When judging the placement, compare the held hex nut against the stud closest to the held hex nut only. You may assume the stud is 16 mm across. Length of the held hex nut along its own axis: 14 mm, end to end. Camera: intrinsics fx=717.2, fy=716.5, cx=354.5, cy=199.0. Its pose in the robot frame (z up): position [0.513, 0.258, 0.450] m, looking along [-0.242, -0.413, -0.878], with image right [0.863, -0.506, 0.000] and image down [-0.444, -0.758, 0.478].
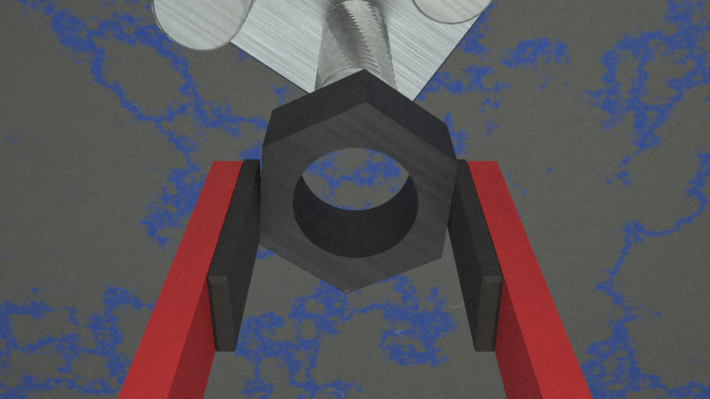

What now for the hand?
It's lined up and straight, so guide it straight on.
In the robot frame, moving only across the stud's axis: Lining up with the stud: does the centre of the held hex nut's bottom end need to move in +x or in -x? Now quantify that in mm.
0 mm
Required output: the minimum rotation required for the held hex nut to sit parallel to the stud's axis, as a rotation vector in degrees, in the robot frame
[0, 0, 0]
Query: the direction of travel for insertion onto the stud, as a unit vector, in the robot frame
[0.00, 0.00, -1.00]
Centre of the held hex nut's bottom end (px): (355, 161)
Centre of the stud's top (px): (355, 110)
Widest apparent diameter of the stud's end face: 81 px
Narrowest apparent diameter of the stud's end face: 75 px
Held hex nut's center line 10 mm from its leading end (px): (355, 192)
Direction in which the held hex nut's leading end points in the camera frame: [0.00, -0.48, 0.88]
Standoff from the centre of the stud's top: 22 mm
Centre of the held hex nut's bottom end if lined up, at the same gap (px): (355, 163)
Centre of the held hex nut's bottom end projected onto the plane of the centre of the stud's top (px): (355, 108)
